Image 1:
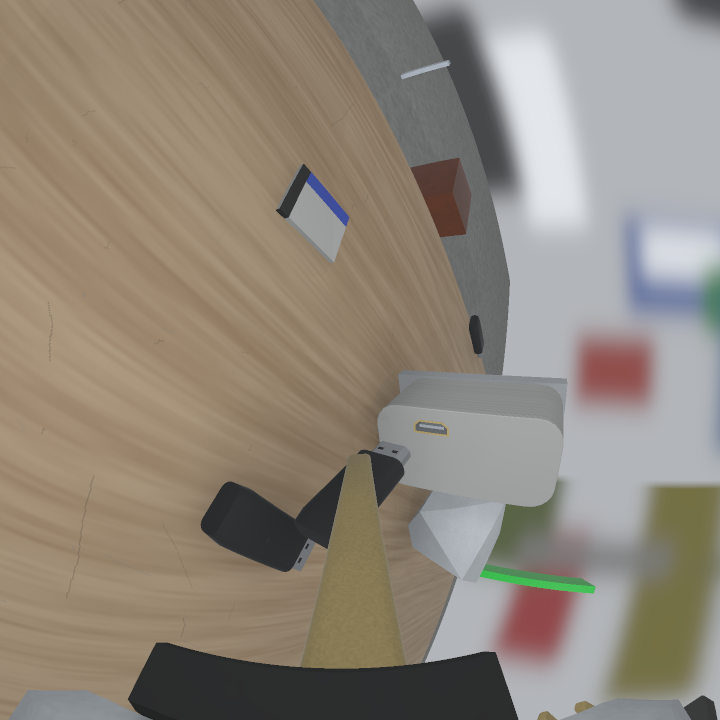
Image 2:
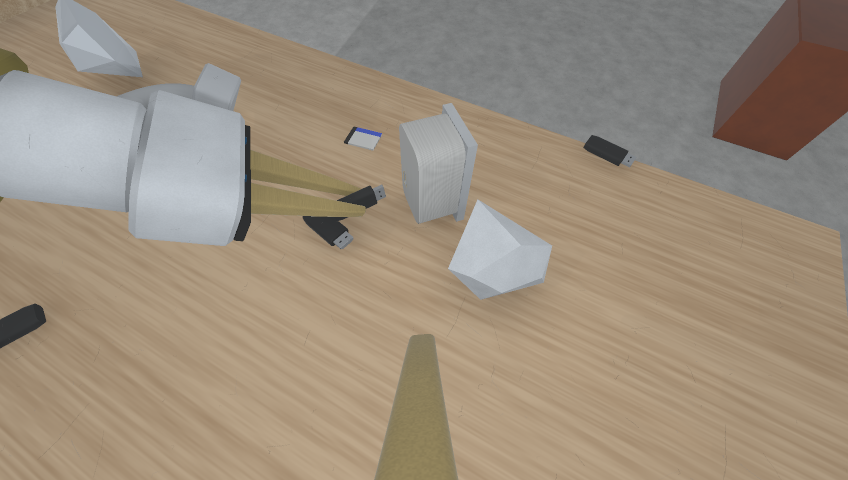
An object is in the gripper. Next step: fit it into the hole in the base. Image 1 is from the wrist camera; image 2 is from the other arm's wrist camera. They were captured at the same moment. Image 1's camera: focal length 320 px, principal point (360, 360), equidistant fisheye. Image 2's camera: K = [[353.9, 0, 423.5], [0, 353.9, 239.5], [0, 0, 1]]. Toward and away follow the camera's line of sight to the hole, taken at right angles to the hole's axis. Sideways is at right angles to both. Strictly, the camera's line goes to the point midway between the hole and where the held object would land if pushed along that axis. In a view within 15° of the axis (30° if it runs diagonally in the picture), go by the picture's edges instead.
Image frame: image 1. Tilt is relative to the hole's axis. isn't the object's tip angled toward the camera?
yes
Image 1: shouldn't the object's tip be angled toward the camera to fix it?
no
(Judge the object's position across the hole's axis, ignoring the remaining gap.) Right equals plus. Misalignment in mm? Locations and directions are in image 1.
-6.2 mm
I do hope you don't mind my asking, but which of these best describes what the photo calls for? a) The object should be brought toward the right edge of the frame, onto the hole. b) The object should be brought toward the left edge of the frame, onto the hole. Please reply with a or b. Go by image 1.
a
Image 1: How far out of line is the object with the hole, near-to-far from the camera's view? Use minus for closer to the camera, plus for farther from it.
+4.4 mm
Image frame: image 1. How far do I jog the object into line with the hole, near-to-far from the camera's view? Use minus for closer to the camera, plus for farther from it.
-4.4 mm
